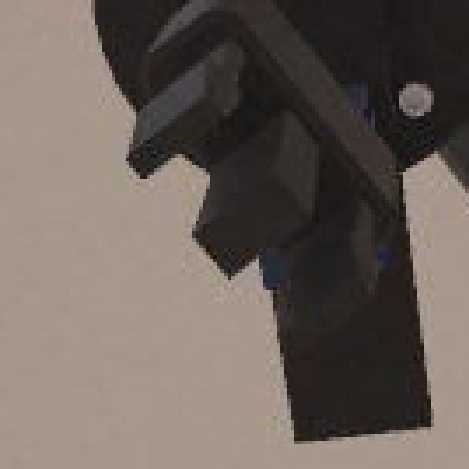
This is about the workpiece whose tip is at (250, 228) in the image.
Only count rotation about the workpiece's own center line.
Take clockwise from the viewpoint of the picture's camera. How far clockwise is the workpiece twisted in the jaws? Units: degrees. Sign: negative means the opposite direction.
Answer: -31
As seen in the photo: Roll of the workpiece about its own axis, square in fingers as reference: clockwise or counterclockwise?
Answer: counterclockwise
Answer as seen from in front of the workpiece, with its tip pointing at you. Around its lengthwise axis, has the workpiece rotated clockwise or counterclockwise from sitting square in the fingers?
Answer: counterclockwise
